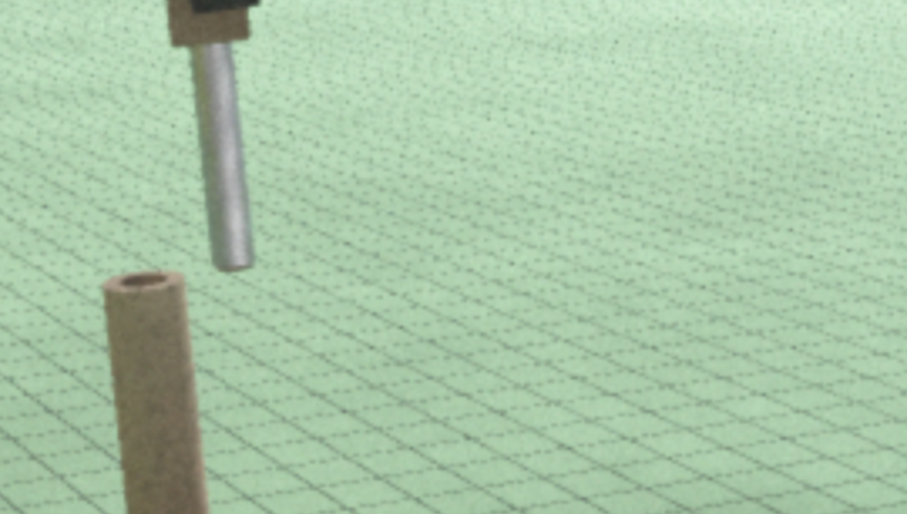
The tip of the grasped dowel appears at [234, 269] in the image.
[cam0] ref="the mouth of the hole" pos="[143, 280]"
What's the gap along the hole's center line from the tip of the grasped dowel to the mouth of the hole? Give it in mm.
6.8 mm
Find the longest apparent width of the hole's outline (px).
49
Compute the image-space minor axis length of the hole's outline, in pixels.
12
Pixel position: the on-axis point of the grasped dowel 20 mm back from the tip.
[219, 125]
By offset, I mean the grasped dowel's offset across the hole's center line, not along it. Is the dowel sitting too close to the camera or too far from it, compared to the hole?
Too close
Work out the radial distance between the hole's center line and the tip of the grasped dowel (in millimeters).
30.3
